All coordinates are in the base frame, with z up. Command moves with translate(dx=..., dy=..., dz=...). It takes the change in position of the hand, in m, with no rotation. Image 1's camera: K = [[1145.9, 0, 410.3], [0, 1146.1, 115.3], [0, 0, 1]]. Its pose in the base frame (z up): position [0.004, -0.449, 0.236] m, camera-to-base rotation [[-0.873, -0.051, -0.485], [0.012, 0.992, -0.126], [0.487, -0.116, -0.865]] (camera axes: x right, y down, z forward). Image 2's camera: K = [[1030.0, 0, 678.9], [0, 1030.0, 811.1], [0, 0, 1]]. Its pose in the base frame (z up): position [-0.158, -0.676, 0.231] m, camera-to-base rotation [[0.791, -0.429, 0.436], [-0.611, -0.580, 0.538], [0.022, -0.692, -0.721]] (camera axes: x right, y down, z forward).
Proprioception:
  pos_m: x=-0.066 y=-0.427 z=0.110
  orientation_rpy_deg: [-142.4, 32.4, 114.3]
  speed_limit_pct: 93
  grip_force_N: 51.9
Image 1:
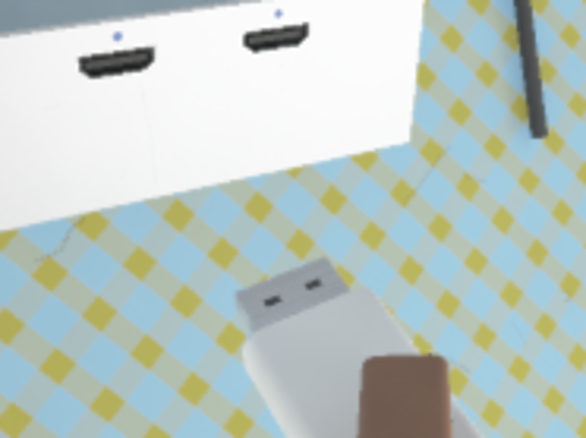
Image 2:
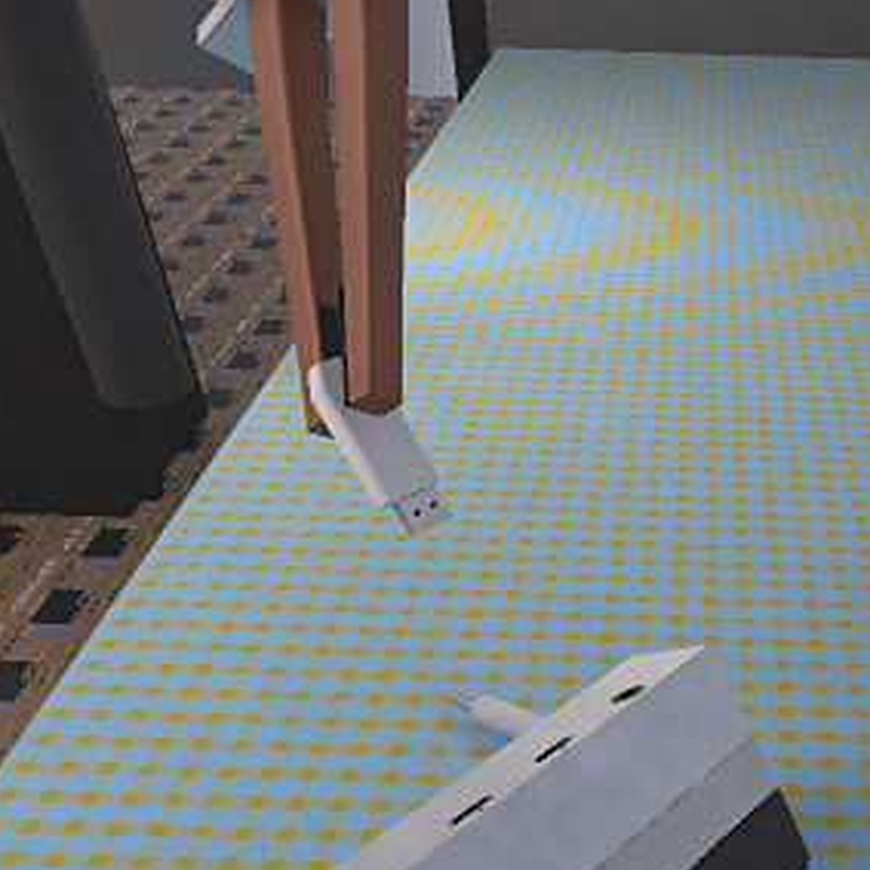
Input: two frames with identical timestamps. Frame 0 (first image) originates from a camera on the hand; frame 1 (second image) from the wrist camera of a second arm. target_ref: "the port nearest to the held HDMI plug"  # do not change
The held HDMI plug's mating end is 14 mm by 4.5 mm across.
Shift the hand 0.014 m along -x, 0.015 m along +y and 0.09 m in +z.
translate(dx=-0.014, dy=0.015, dz=0.090)

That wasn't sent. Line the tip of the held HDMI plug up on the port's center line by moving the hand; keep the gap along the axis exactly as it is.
translate(dx=0.001, dy=-0.003, dz=0.002)
